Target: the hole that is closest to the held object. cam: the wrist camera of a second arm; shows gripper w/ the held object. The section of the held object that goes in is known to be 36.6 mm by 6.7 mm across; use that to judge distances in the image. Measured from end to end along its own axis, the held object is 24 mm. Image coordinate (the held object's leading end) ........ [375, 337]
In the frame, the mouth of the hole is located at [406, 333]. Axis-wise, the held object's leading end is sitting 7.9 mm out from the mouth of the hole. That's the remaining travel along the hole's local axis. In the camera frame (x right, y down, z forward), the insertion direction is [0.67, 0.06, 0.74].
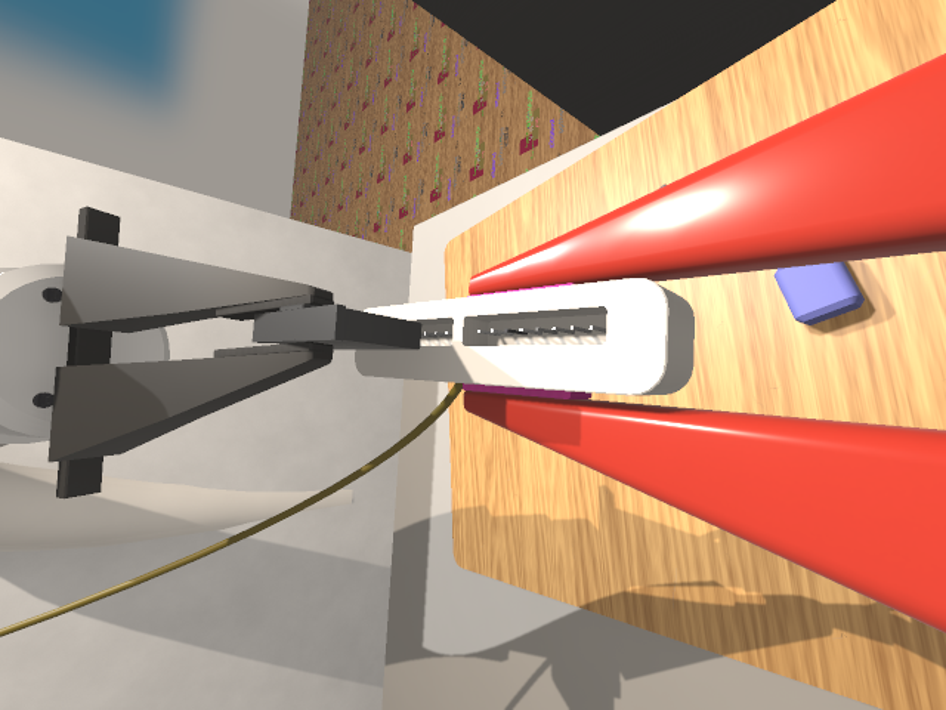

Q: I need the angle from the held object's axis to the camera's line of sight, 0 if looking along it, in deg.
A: 53°
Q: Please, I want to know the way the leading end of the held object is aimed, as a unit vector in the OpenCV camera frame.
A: [0.64, 0.09, 0.76]
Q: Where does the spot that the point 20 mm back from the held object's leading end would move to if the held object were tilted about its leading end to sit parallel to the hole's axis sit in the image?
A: [304, 329]
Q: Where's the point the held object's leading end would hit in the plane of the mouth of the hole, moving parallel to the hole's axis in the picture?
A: [398, 340]
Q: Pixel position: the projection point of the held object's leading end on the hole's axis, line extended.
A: [382, 330]
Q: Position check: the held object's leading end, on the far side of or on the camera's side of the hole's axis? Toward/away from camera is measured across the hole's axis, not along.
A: Far side
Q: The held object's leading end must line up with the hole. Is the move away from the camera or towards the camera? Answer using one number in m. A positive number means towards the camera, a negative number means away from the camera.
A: 0.003
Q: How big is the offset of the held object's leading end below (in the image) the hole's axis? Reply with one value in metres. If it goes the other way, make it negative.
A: 0.002
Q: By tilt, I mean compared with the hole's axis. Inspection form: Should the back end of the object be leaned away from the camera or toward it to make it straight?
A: The back end should be leaned 2° away from the camera.
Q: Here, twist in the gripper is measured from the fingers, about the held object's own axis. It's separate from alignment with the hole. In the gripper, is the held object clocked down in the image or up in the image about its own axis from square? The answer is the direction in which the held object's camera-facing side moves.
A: Down
